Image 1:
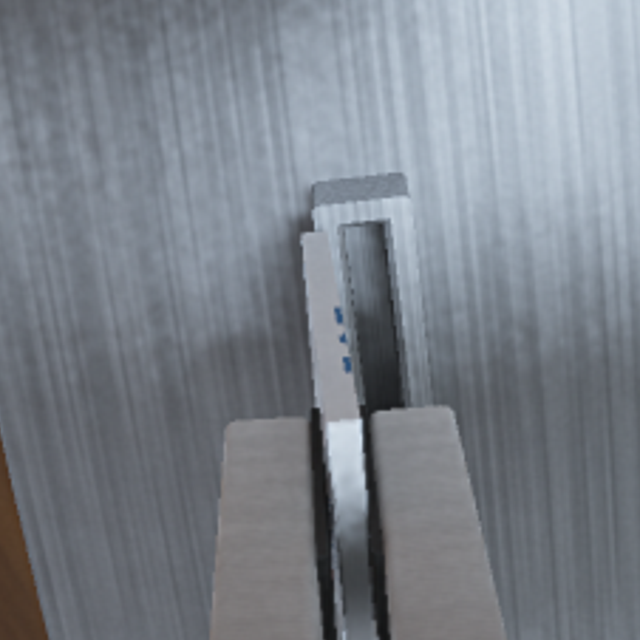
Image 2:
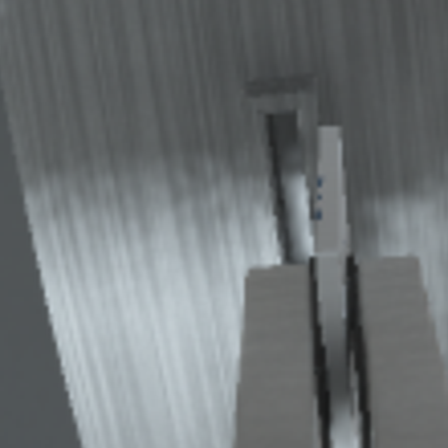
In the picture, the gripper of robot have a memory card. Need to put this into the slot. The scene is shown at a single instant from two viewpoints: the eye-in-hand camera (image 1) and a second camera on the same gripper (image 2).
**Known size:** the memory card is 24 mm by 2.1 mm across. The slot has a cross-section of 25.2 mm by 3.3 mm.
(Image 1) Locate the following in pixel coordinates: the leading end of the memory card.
(324, 362)
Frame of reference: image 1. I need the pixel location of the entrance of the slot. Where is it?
(380, 365)
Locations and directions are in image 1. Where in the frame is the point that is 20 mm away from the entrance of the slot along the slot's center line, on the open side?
(397, 484)
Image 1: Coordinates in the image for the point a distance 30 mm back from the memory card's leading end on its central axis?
(354, 562)
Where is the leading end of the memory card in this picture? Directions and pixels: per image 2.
(337, 227)
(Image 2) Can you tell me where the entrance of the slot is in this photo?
(295, 221)
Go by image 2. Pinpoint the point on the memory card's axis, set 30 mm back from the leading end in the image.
(337, 365)
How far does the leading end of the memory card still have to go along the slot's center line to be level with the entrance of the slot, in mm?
0.4 mm
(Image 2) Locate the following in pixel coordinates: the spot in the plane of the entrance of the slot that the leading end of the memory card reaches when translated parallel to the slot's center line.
(337, 225)
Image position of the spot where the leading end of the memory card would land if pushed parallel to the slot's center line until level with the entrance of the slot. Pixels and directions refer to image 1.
(324, 360)
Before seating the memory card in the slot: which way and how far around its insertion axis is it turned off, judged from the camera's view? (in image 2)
clockwise 2°
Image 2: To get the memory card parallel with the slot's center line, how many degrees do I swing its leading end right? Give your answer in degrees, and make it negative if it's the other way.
-2
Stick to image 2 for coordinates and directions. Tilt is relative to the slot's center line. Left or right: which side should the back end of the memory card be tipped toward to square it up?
Right
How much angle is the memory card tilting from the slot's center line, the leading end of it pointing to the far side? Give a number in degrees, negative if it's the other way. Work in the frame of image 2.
1
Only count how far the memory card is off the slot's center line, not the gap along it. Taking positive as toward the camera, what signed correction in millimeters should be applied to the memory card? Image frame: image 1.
-1.0 mm
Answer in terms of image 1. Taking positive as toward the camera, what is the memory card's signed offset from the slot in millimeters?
+1.0 mm
